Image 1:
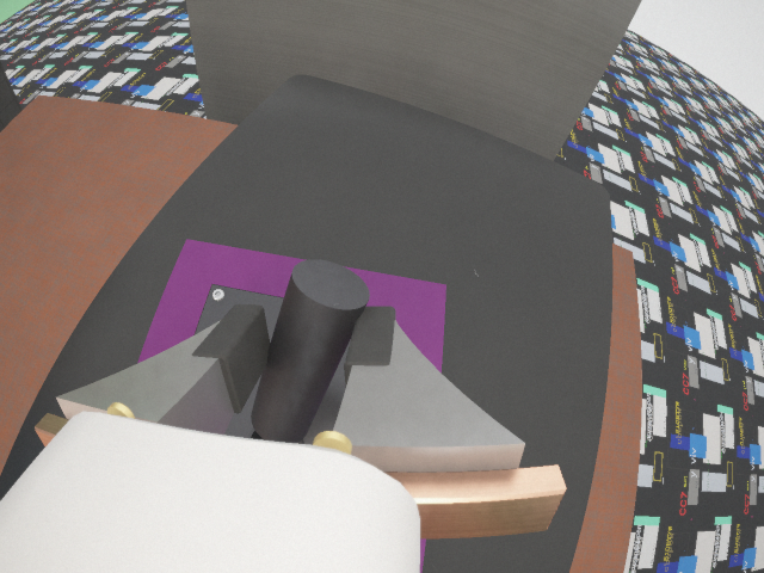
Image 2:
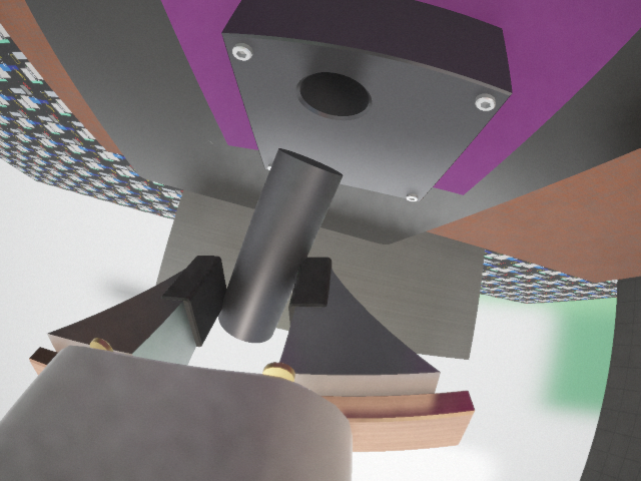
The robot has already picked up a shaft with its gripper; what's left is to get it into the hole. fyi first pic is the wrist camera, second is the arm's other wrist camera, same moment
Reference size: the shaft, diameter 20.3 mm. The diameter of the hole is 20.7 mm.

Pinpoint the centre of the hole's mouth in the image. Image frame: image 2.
(333, 98)
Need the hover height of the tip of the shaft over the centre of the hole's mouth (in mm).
18
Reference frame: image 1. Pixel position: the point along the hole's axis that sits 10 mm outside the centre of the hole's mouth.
(271, 443)
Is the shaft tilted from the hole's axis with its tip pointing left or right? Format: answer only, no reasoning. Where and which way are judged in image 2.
right
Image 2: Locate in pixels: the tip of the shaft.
(311, 161)
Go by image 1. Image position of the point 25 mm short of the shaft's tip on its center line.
(297, 373)
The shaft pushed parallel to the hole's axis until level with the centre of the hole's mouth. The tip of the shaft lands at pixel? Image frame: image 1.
(285, 428)
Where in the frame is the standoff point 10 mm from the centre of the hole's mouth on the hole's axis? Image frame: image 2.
(326, 125)
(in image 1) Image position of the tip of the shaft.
(280, 420)
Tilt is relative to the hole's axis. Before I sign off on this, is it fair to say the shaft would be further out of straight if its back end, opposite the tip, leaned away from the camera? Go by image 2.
Yes
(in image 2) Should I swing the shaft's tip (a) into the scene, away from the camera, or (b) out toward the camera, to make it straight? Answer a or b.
a
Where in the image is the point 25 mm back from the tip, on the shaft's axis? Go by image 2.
(279, 237)
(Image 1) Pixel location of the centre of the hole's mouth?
(275, 446)
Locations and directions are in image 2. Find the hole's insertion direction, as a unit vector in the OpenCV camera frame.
[0.21, -0.95, 0.24]
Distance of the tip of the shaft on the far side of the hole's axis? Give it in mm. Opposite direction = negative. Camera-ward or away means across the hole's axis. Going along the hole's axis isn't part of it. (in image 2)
8
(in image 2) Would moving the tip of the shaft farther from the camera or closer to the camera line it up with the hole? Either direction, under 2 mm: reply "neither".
closer
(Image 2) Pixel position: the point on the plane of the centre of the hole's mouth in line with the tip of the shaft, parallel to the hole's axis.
(324, 111)
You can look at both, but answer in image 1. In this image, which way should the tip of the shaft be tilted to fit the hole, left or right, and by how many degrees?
Right, 15 degrees
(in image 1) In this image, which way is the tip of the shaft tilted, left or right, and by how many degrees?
Left, 15 degrees
